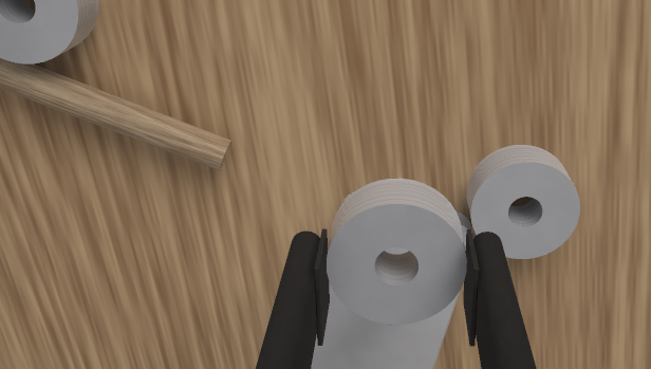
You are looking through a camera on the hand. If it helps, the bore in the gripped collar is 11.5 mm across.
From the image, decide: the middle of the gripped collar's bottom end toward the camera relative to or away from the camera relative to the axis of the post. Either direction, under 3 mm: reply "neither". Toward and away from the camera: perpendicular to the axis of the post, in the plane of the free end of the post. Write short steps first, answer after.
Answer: Leading end at (396, 236), post at (394, 315)
Gap along the axis ≈ 14.0 mm
Pushed straight on, it lands at (396, 212)
Its miss has a component of 103.2 px toward the camera
Scale that way ≈ 2.77 px/mm
Offset = 103.2 / 2.77 = 37.3 mm
So: Toward
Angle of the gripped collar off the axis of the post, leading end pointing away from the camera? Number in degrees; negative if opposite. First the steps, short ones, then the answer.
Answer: Leading end at (396, 236)
10 mm back along its center line: (396, 256)
If it were straight, that would be at (396, 256)
The difference has a component of 0.0 px away from the camera
At about 3.24 px/mm, that's 0.0 / 3.24 = 0.0 mm
Its back end leans asin(0.0 / 10) = 0° that way
So: 0
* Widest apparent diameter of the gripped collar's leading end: 130 px
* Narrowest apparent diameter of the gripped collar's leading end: 113 px
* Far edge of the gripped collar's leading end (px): (396, 291)
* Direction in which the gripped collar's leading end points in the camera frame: [0.00, -0.36, 0.93]
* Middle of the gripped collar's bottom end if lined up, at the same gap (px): (393, 345)
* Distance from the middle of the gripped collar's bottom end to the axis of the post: 37.2 mm
